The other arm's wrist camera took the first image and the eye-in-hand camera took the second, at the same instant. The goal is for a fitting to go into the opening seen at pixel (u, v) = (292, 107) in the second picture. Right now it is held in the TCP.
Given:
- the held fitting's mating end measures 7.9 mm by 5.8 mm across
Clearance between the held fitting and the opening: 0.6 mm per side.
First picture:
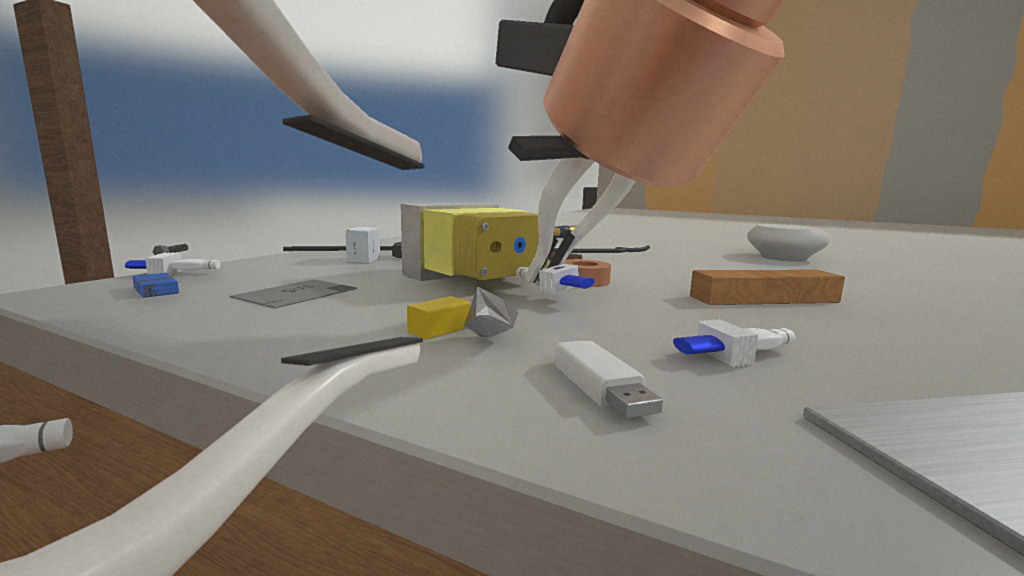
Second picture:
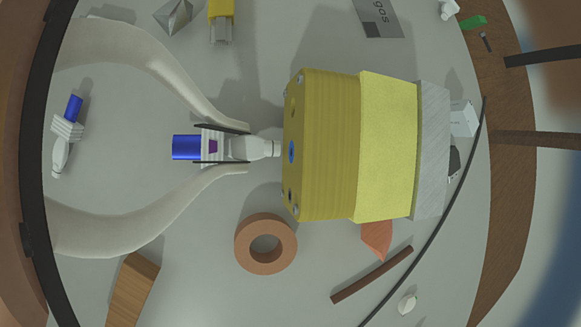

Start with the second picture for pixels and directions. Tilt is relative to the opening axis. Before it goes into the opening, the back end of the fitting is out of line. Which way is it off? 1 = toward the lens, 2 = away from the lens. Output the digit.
1

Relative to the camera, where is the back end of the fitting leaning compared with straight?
Toward the camera

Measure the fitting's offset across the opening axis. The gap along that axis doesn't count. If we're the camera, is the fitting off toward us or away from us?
away from us

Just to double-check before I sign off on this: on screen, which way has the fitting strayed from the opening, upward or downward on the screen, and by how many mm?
Downward, 19 mm

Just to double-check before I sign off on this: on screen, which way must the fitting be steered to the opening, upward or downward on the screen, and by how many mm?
Upward, 19 mm
